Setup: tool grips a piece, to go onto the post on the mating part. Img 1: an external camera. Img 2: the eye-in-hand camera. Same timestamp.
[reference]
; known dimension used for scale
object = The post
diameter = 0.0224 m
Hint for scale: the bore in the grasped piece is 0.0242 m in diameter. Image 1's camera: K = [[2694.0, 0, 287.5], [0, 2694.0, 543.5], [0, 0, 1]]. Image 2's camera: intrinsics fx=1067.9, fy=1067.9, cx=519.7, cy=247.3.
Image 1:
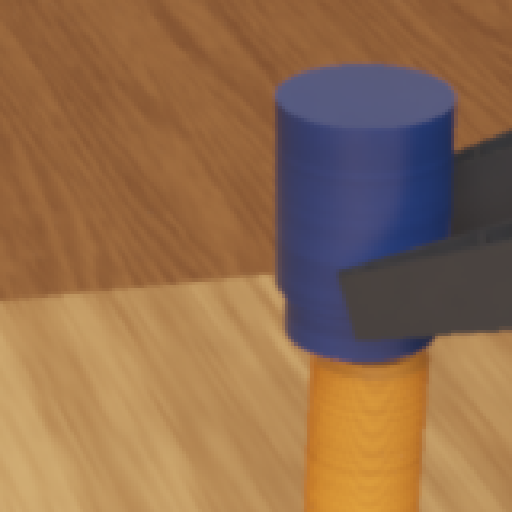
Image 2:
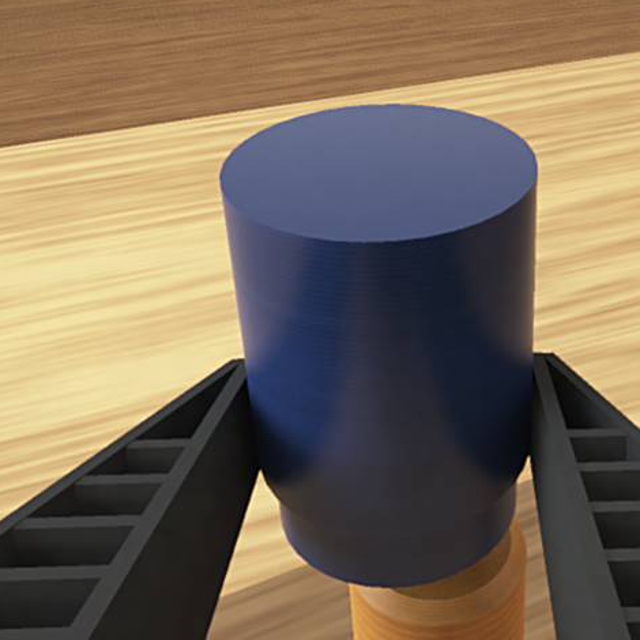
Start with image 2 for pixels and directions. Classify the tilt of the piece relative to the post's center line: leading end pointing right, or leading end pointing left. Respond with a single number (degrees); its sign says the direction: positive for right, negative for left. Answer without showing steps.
0
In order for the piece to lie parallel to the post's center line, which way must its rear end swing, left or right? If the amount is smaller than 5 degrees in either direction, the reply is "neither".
neither
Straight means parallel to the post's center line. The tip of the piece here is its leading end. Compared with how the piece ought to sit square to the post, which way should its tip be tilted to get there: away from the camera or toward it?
Away from the camera
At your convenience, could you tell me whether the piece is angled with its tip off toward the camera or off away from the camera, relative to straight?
Toward
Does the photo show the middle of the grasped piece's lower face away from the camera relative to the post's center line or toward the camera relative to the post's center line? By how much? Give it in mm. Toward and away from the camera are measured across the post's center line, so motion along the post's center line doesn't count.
2 mm away
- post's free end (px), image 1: [370, 344]
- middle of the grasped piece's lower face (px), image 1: [361, 328]
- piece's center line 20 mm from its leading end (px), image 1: [363, 228]
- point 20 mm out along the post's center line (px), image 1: [376, 246]
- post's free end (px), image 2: [437, 540]
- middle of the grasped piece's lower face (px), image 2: [399, 499]
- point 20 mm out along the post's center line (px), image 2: [434, 417]
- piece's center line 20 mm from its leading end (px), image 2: [392, 367]
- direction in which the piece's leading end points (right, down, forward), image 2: [-0.01, 0.87, 0.50]
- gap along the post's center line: 5 mm
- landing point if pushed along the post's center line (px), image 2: [401, 529]
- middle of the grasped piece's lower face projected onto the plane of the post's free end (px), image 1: [360, 354]
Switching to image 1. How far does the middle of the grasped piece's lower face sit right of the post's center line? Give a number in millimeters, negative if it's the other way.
-2
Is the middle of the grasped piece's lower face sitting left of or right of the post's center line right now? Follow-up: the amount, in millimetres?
2 mm left
